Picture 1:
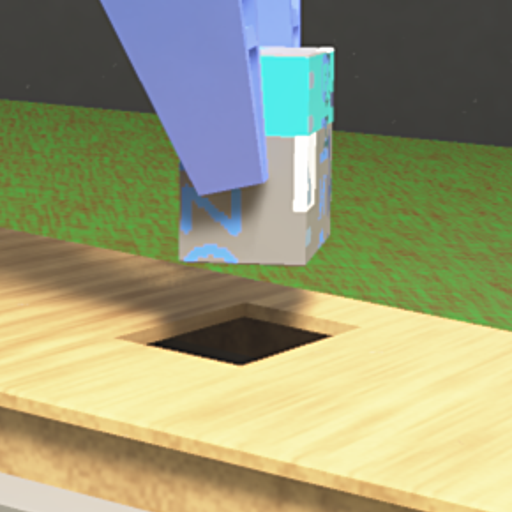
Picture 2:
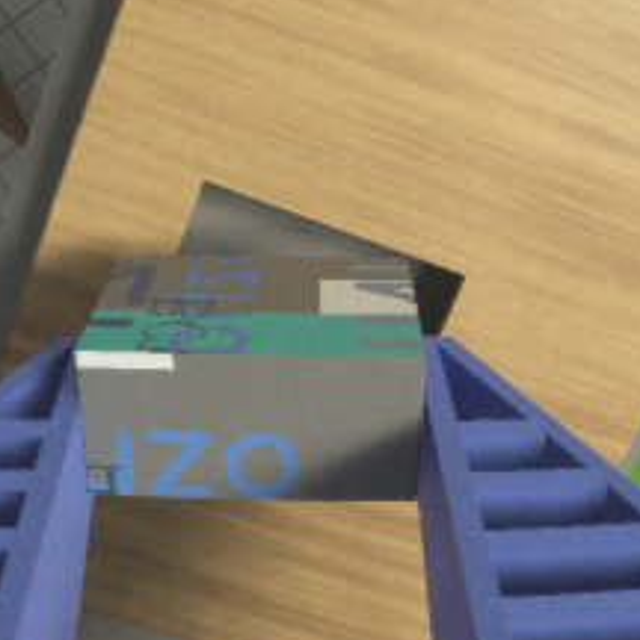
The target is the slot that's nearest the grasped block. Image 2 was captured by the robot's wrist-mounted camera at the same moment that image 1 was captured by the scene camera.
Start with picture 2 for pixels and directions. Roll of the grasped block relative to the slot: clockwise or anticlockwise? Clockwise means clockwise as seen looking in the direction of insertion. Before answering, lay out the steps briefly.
Across its leading end, its midline runs from [125, 316] to [403, 321]
Matched to the slot, that would run from [131, 272] to [393, 365]
So it's rolled about 21° anticlockwise
Final answer: anticlockwise
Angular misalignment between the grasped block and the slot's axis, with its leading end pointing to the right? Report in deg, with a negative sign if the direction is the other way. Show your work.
Leading end at [263, 319]
20 mm back along its center line: [251, 416]
If it were straight, that would be at [259, 396]
The difference has a component of 8.8 px to the left
At about 12.03 px/mm, that's 8.8 / 12.03 = 0.7 mm
Its back end leans asin(0.7 / 20) = 2° that way, so its leading end points to the right
Final answer: 2
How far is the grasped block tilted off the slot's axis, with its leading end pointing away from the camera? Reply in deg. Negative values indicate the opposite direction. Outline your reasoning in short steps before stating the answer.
Leading end at [263, 319]
20 mm back along its center line: [251, 416]
If it were straight, that would be at [259, 396]
The difference has a component of 20.4 px further from the camera
At about 10.95 px/mm, that's 20.4 / 10.95 = 1.9 mm
Its back end leans asin(1.9 / 20) = 5° that way, so its leading end points nearer to the camera
Final answer: -5
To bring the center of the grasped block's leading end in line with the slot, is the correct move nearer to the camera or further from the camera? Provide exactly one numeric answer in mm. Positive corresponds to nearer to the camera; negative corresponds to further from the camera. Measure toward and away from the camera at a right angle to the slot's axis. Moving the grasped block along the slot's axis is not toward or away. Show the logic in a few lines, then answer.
Picture 2: leading end at [263, 319], slot at [310, 294]
Picture 1: leading end at [258, 248], slot at [243, 332]
Let g be the gap along the axis, d the offset away from picture 2's camera, and s the offset to the right in picture 2
s ≈ -4.9 mm
In picture 2 it looks 2.1 mm out along the axis: 0.3 g + 0.95 d + 0.07 s = 2.1
In picture 1 it looks 9.7 mm out along the axis: 0.98 g + 0.02 d - 0.21 s = 9.7
Solving: g = 8.9 mm, d = -0.2 mm
Final answer: -0.2
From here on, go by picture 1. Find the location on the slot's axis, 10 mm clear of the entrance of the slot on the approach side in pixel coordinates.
[252, 245]
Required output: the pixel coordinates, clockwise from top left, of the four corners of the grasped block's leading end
[178, 262], [217, 232], [329, 236], [305, 266]
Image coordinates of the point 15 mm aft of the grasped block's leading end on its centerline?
[260, 117]
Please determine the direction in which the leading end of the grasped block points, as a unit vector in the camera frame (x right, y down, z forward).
[-0.03, 0.98, 0.18]
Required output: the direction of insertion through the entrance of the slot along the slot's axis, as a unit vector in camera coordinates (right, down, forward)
[-0.12, 0.97, 0.22]
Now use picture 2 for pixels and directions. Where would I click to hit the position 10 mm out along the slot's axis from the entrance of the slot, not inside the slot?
[313, 325]
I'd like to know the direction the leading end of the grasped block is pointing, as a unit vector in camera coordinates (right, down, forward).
[0.04, -0.32, 0.95]
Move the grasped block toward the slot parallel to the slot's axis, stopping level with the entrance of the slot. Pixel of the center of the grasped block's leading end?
[265, 293]
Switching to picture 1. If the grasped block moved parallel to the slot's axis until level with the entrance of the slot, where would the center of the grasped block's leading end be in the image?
[250, 324]
